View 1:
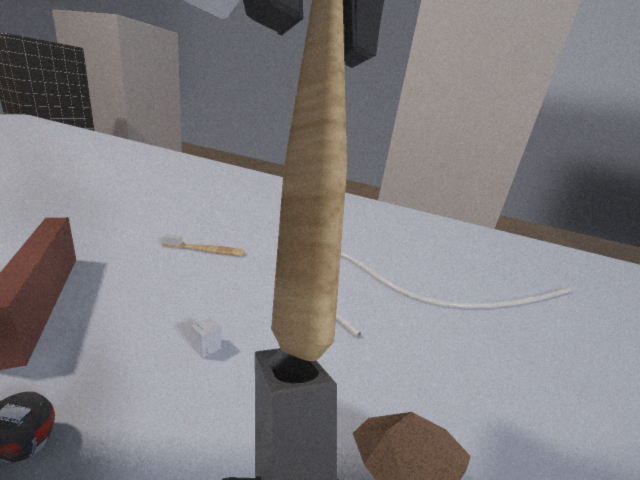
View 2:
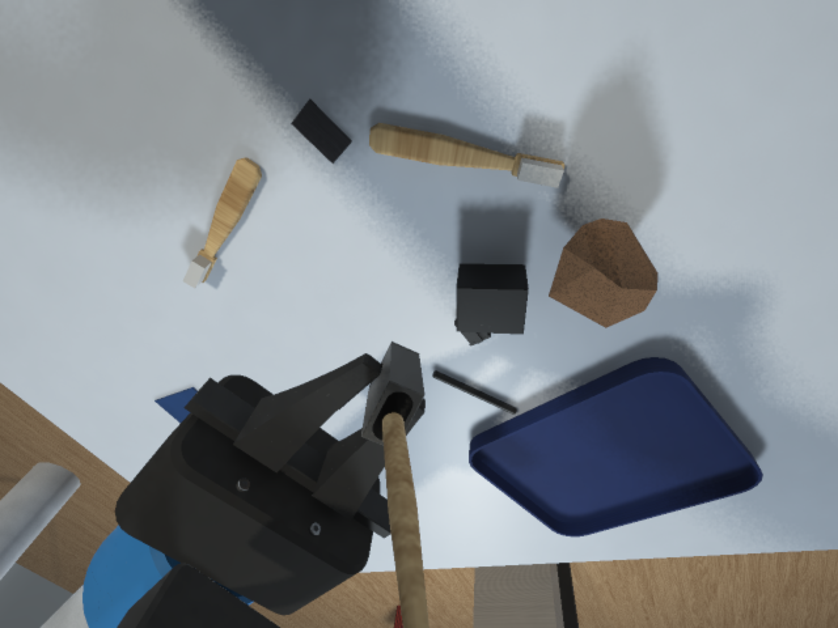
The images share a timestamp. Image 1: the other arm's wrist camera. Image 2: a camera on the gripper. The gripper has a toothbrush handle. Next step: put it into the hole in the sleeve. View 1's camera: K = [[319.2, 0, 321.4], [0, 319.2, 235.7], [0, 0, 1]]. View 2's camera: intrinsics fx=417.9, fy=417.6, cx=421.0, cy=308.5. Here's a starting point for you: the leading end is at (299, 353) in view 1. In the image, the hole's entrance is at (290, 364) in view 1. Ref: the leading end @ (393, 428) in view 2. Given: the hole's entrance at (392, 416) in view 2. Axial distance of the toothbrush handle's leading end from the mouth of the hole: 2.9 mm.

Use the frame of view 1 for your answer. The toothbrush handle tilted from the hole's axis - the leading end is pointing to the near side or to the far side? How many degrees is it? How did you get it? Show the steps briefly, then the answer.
If it were straight, the toothbrush handle would be seen about 69° from end-on
It's seen about 71° from end-on
Its rear end leans 71 - 69 = 2° to the far side, so its leading end points to the near side
Answer: near side, 2 degrees
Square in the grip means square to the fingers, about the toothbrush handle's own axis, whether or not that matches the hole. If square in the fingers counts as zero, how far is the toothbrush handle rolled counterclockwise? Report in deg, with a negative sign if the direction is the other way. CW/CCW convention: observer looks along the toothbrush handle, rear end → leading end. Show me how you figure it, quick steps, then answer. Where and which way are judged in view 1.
Across its leading end, its midline runs from (284, 347) to (316, 360)
Square in the fingers, that would run from (286, 347) to (314, 360)
So it's rolled about 7° counterclockwise
Answer: 7
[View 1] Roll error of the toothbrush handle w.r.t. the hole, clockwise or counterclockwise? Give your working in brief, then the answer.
Across its leading end, its midline runs from (284, 347) to (316, 360)
Matched to the hole, that would run from (294, 346) to (306, 361)
So it's rolled about 31° counterclockwise
Answer: counterclockwise
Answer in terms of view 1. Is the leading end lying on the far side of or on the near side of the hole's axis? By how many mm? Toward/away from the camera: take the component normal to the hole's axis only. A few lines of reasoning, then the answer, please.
View 1: leading end at (299, 353), hole at (290, 364)
View 2: leading end at (393, 428), hole at (392, 416)
Let g be the gap along the axis, d the offset away from view 1's camera, and s the offset to the right in view 1
s ≈ 1.9 mm
In view 1 it looks 2.0 mm out along the axis: 0.93 g + 0.38 d - 0.01 s = 2.0
In view 2 it looks 3.6 mm out along the axis: 0.48 g - 0.68 d + 0.55 s = 3.6
Solving: g = 2.9 mm, d = -1.7 mm
Answer: near side, 1.7 mm
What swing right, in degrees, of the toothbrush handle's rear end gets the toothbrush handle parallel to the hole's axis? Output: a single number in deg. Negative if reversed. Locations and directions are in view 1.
-5
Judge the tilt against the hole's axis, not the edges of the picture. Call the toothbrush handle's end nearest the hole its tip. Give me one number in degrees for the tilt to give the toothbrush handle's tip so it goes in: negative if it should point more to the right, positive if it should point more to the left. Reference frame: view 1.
-5°
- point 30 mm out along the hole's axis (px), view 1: (290, 223)
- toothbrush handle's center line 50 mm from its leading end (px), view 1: (317, 115)
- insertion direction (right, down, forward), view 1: [0.00, 1.00, 0.01]
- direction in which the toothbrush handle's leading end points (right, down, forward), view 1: [-0.07, 1.00, -0.02]
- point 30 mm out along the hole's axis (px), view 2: (390, 476)
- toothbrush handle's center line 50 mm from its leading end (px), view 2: (409, 568)
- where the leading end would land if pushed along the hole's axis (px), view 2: (393, 423)
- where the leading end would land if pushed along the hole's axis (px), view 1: (299, 367)
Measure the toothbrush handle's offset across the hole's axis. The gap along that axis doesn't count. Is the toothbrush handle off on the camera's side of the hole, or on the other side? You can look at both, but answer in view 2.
the other side
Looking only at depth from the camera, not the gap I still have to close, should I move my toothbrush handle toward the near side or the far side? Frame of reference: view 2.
Toward the near side.
